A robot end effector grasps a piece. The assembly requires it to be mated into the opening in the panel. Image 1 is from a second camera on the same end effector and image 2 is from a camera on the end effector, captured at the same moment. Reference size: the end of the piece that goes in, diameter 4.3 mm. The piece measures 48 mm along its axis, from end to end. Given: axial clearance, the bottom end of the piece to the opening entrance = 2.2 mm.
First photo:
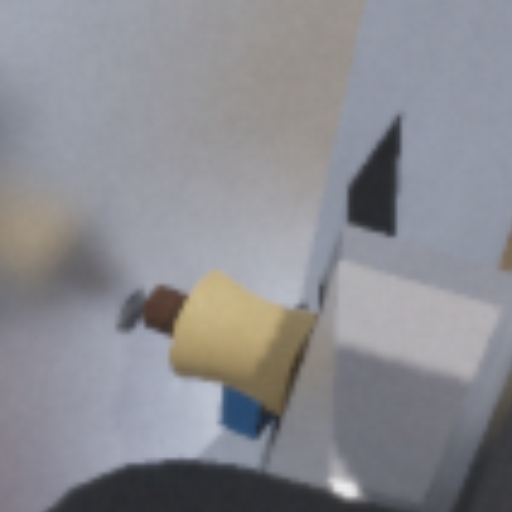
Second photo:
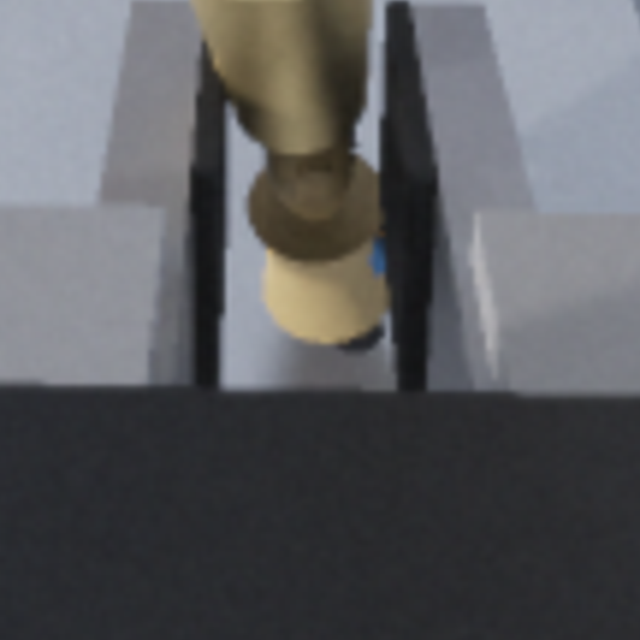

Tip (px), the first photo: (153, 305)
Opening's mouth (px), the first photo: (131, 312)
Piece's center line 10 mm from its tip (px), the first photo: (245, 342)
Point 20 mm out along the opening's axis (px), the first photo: (315, 398)
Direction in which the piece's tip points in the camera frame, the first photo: [-0.88, -0.32, 0.34]
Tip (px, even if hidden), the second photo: (333, 315)
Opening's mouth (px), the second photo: (356, 325)
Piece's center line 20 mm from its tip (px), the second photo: (312, 178)
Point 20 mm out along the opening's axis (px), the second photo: (354, 187)
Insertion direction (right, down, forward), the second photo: [0.07, 0.69, 0.72]
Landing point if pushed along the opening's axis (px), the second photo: (334, 329)
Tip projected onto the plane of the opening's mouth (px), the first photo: (134, 296)
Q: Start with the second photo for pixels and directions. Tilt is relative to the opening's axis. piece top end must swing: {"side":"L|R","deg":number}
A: {"side":"R","deg":3.6}
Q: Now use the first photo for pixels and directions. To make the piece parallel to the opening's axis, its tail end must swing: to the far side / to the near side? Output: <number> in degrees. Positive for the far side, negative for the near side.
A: 2.5
